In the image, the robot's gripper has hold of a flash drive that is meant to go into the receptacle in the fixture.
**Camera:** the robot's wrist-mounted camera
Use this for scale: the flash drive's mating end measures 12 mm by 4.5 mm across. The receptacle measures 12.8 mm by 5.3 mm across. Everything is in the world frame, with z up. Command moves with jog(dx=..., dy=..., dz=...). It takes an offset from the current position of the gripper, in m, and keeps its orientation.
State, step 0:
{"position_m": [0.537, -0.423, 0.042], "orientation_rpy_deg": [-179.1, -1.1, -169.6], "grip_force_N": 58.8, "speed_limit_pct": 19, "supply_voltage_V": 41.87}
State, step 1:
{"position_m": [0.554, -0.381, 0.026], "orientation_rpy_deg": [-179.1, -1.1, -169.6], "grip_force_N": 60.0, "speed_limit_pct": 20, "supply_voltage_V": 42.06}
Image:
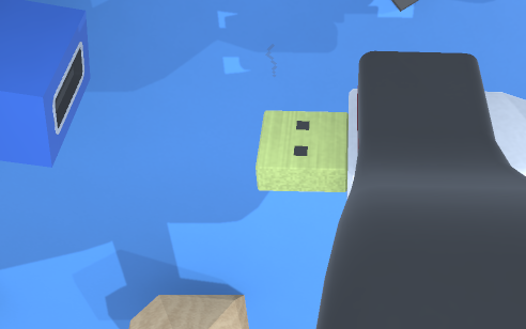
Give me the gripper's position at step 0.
[0.537, -0.423, 0.042]
